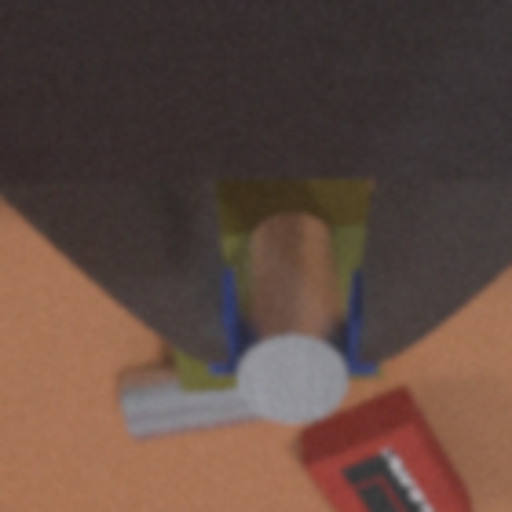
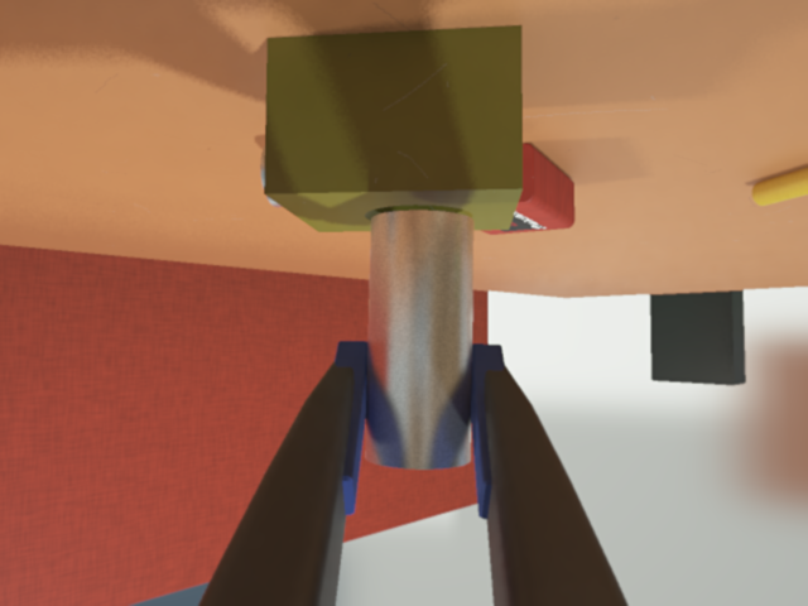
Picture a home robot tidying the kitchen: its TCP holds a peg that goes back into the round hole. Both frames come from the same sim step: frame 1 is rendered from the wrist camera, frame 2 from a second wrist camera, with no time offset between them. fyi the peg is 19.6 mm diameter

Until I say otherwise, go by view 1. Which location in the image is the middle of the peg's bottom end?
(292, 253)
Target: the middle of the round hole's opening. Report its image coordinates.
(288, 322)
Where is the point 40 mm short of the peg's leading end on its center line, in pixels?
(292, 364)
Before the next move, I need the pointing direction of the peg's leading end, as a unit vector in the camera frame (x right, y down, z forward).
[0.00, -0.60, 0.80]
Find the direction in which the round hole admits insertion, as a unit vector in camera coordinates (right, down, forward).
[-0.02, -0.59, 0.80]
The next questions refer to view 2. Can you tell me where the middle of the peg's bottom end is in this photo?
(422, 221)
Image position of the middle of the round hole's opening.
(418, 216)
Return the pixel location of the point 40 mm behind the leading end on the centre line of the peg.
(418, 432)
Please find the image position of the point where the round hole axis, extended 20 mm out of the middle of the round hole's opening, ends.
(418, 304)
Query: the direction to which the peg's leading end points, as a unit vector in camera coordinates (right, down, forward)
[0.02, -1.00, 0.06]
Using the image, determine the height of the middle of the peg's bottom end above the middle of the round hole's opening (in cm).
0.5 cm
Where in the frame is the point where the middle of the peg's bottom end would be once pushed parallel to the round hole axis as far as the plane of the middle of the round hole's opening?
(422, 194)
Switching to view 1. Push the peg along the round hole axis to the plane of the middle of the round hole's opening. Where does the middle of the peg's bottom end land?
(292, 242)
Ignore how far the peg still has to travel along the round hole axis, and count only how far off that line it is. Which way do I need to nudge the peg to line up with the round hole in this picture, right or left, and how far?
Left, 1 mm
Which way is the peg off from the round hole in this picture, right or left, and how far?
Right, 1 mm
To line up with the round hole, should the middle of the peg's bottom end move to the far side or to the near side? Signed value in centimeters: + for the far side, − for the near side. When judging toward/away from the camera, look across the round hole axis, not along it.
2.1
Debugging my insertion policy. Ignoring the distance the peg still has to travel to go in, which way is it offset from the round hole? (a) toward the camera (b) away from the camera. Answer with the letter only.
a
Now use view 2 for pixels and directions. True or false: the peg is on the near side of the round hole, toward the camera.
True
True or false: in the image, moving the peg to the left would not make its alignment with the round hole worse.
True
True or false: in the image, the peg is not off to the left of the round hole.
True
